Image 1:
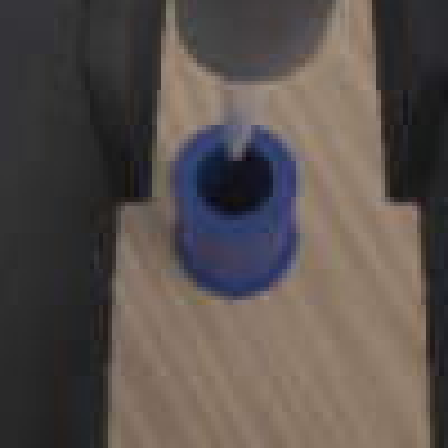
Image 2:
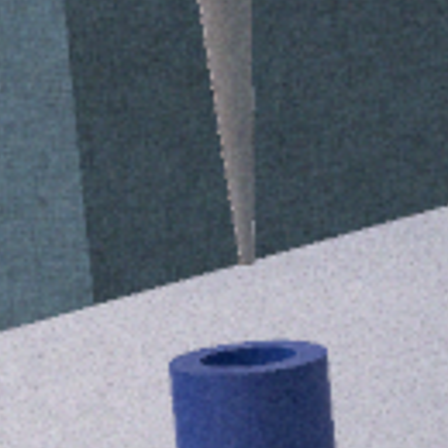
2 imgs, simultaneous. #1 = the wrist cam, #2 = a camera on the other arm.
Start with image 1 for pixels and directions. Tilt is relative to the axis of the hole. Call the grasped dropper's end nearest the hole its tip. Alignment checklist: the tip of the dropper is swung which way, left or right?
left
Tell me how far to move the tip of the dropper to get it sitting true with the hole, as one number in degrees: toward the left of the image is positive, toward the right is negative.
-2°
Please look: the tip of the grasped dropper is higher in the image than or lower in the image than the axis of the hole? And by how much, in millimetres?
higher, 1.1 mm
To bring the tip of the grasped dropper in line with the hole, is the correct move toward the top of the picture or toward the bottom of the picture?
down
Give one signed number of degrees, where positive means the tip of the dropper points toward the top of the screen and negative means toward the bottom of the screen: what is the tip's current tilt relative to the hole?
-2
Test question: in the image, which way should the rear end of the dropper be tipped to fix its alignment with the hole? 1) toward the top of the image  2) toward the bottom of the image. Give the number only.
2
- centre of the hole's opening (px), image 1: (234, 180)
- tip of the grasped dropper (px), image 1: (234, 153)
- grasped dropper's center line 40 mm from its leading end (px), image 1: (250, 23)
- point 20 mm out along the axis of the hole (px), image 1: (234, 140)
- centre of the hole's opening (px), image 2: (247, 356)
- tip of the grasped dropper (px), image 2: (247, 263)
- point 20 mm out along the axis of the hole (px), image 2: (229, 157)
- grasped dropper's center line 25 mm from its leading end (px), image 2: (226, 12)
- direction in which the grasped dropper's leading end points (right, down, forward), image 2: [0.09, 0.97, 0.22]
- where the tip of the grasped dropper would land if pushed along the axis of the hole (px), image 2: (255, 357)
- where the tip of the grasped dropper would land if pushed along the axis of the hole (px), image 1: (235, 171)
